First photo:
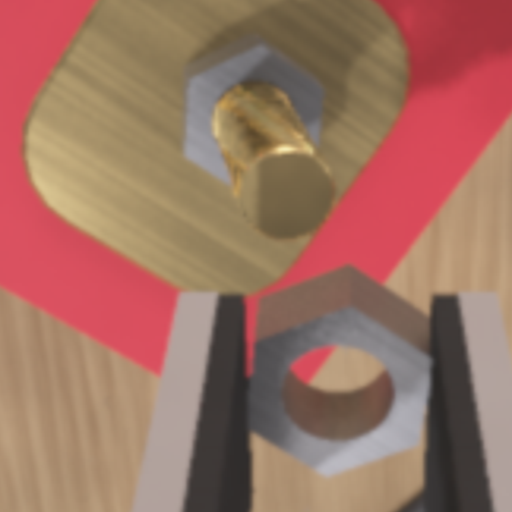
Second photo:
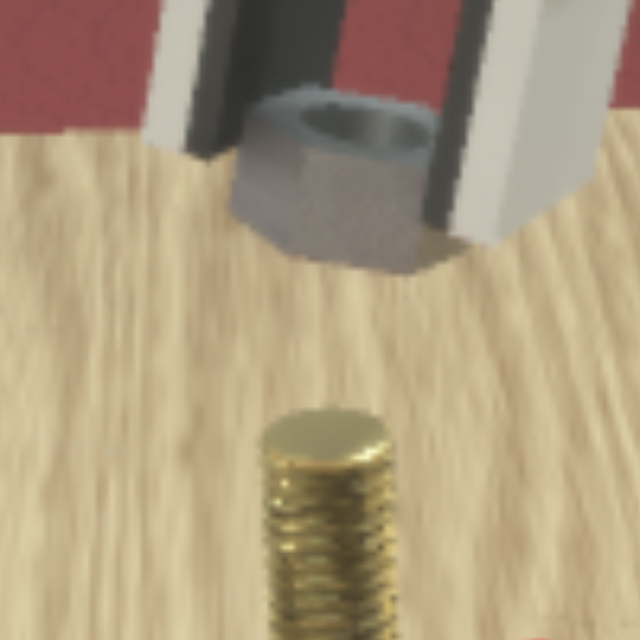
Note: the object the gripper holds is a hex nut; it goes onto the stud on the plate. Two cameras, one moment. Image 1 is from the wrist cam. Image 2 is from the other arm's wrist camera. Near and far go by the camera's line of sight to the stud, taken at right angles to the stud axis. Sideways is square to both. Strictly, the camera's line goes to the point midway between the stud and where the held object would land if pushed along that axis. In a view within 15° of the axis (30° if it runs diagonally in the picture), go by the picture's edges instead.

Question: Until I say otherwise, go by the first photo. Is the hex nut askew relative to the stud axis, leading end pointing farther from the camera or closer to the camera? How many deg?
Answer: 3 deg closer
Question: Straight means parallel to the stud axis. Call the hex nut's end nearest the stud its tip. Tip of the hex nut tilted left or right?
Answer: Right
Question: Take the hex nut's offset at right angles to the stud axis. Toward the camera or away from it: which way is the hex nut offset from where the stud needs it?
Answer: Away
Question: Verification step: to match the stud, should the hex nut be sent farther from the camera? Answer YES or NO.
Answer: NO
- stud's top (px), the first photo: [287, 195]
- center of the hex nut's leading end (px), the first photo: [338, 347]
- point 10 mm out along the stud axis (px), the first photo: [302, 226]
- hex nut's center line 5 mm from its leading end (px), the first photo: [338, 374]
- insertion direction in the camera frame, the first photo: [-0.17, -0.41, 0.89]
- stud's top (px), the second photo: [326, 433]
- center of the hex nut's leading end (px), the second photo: [347, 233]
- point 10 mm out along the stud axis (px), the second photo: [322, 306]
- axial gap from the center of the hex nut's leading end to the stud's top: 11 mm
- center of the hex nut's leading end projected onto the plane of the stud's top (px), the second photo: [352, 365]
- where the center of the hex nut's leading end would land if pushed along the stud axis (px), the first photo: [320, 306]
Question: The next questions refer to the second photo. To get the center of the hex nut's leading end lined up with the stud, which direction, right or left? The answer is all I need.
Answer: left
